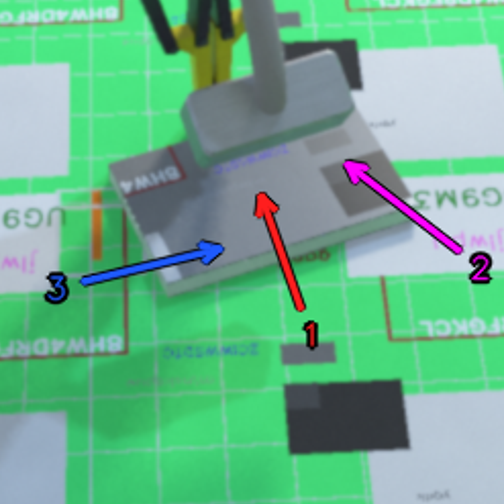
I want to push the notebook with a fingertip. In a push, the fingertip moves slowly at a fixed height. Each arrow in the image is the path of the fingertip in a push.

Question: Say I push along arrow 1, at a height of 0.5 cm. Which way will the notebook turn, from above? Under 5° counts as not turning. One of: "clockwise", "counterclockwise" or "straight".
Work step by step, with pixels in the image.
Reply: The push goes from (300, 308) to (261, 196).
In the image, it goes mostly up.
The center of mass is at (261, 191).
The push's line passes through the center of mass.
Pushing up, through the center of mass, slides it with almost no turn.
Answer: straight
